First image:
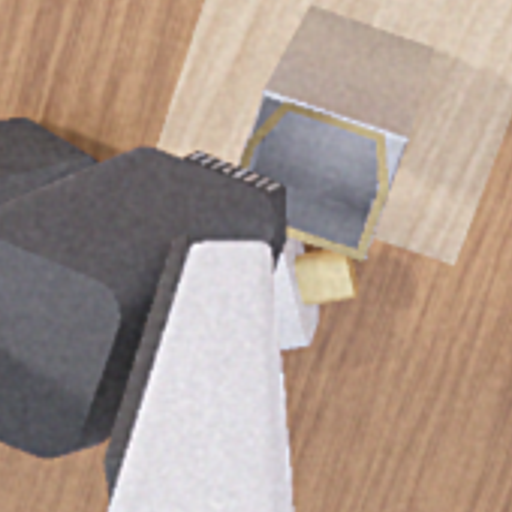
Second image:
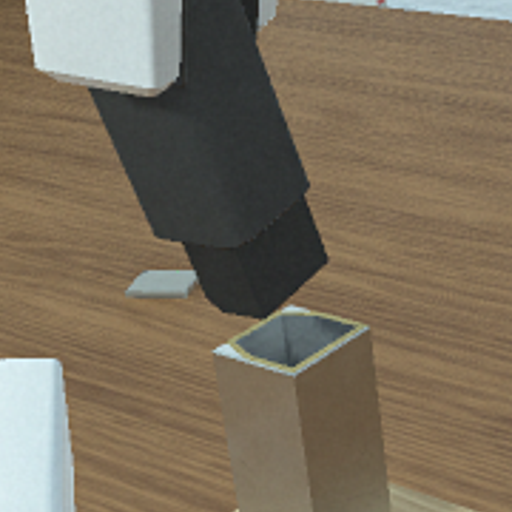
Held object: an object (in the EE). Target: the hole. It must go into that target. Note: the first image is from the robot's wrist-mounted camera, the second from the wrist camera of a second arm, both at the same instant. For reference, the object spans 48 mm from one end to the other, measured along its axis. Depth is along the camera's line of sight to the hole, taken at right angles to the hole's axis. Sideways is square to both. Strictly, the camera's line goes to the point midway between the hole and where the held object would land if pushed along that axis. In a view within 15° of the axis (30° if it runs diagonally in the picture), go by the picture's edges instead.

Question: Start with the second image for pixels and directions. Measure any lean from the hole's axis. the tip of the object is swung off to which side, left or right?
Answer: right

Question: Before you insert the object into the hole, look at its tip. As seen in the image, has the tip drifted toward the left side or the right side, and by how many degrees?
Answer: The right side, 12 degrees

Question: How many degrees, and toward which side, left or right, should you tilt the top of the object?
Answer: 12 degrees, right

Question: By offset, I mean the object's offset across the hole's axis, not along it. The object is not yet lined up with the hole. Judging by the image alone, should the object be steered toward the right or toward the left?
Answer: Toward the right

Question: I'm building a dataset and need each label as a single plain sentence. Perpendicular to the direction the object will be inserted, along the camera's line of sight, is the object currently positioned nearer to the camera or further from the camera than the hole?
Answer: It is positioned nearer to the camera.

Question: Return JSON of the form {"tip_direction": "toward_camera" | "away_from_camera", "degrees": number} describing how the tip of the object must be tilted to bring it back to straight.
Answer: {"tip_direction": "toward_camera", "degrees": 5}

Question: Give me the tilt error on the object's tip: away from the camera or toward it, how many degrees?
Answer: Away from the camera, 5°
